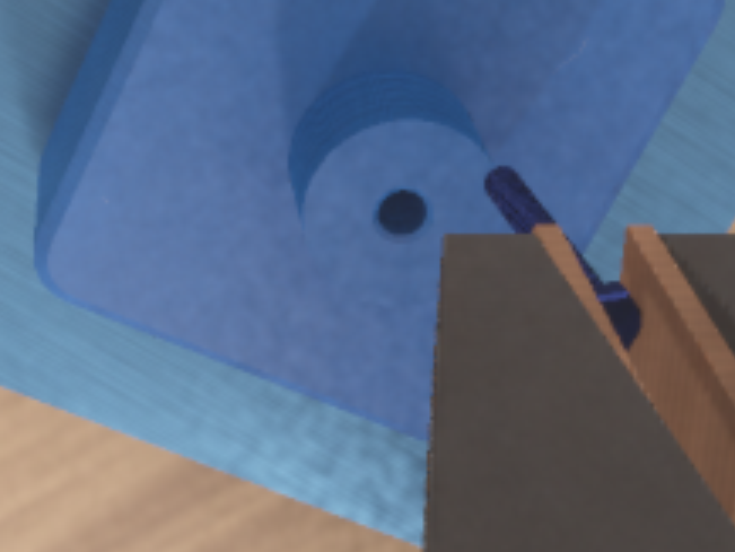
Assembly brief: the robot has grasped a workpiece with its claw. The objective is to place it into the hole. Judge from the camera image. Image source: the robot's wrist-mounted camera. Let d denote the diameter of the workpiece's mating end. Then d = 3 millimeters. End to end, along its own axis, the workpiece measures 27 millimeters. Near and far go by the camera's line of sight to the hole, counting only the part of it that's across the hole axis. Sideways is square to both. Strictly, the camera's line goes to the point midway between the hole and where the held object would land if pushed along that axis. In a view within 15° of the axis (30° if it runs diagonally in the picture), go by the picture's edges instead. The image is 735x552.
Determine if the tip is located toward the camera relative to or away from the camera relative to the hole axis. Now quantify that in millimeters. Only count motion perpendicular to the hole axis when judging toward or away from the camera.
Toward, 1.3 mm
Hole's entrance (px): (403, 215)
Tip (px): (501, 182)
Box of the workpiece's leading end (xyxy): [483, 165, 518, 198]
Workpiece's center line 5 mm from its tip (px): (518, 205)
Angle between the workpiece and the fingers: 6°
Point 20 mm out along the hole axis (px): (440, 318)
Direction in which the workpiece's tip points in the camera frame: [-0.10, -0.41, 0.90]
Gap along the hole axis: 4.2 mm
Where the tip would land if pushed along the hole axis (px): (491, 163)
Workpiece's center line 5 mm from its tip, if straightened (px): (512, 205)
